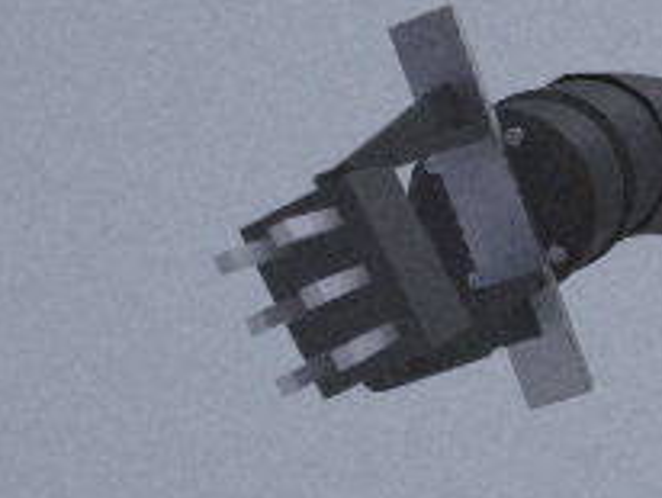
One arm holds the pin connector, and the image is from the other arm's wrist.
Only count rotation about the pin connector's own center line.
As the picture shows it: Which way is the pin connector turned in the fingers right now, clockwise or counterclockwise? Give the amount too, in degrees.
7.4° counterclockwise

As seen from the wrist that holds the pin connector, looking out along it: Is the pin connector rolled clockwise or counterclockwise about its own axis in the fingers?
clockwise

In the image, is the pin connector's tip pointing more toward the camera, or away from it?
toward

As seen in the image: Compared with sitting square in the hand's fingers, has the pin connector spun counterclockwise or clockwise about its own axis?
counterclockwise

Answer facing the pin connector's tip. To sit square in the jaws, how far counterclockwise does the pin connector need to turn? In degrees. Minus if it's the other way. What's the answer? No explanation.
-7.4
